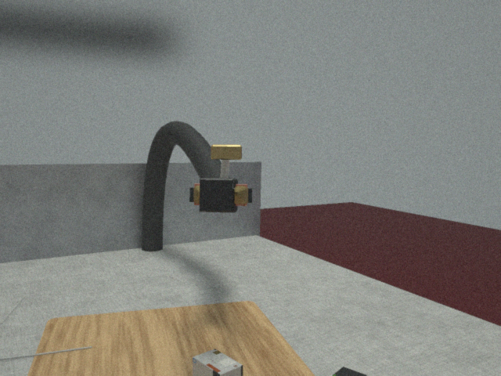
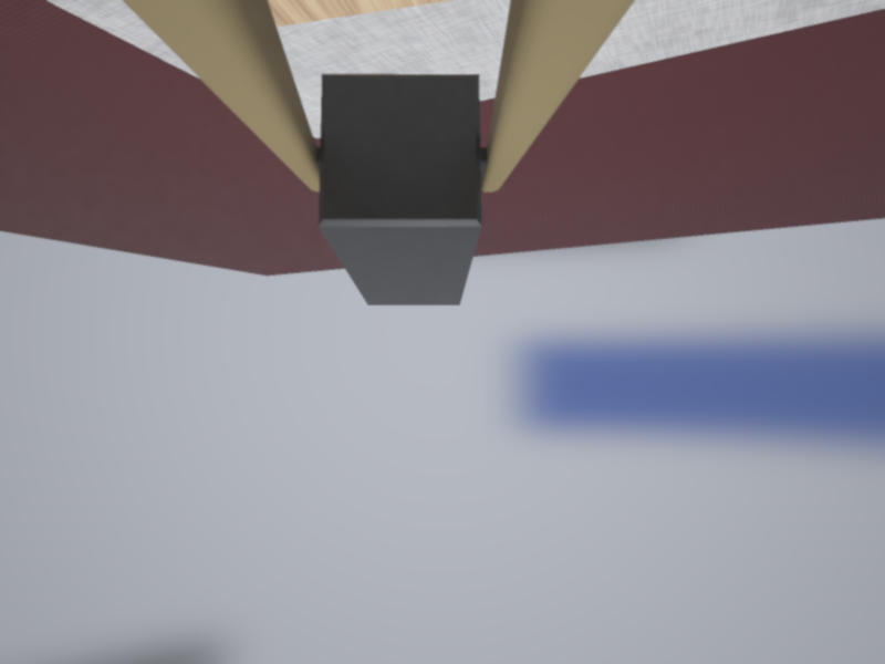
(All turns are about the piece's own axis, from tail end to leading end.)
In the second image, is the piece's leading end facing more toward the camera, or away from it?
away
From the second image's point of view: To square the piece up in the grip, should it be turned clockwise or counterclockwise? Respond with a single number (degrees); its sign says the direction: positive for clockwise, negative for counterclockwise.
0
